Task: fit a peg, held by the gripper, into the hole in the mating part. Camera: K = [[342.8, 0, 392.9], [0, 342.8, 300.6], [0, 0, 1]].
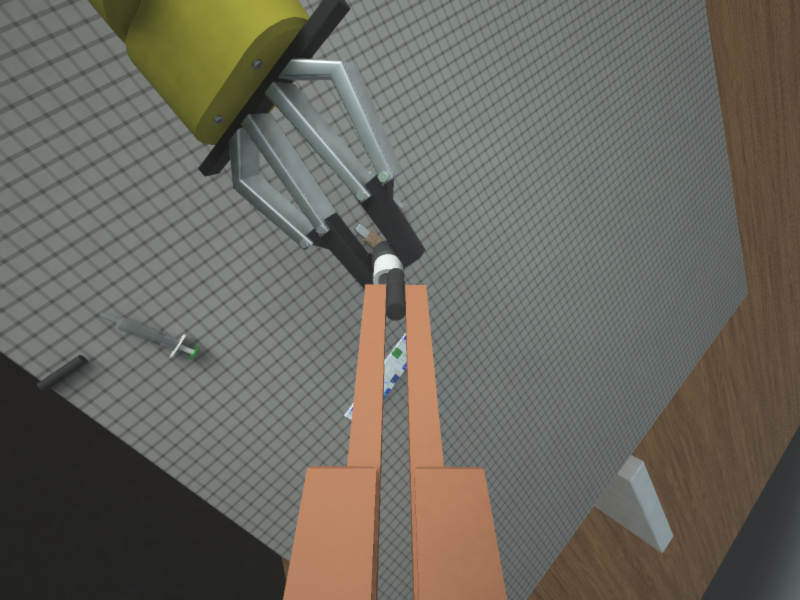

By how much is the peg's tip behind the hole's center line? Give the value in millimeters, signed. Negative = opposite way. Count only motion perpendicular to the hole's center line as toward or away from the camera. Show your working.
Tip at x=395, y=275, hole at x=388, y=280
Gap along the axis ≈ 4.4 mm
Pushed straight in, it lands at x=395, y=270
Its miss has a component of 10.8 px toward the viewer
Scale that way ≈ 1.47 px/mm
Offset = 10.8 / 1.47 = 7.3 mm
Answer: -7.3
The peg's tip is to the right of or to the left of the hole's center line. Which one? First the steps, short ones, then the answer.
Tip at x=395, y=275, hole at x=388, y=280
Gap along the axis ≈ 4.4 mm
Pushed straight in, it lands at x=395, y=270
Its miss has a component of 7.7 px to the right
Scale that way ≈ 1.89 px/mm
Offset = 7.7 / 1.89 = 4.1 mm
Answer: Right
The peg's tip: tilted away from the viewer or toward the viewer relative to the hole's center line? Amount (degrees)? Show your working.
If it were straight, the peg would be seen about 39° from end-on
It's seen about 27° from end-on
Its tail end leans 39 - 27 = 12° toward the viewer, so its tip points away from the viewer
Answer: 12 deg away
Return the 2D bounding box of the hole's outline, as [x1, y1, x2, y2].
[377, 272, 398, 288]
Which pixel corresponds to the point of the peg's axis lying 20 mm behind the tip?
x=395, y=295
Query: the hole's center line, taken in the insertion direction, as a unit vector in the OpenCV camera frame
[0.01, -0.69, 0.73]
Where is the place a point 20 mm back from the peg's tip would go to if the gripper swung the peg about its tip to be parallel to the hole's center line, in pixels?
x=395, y=302
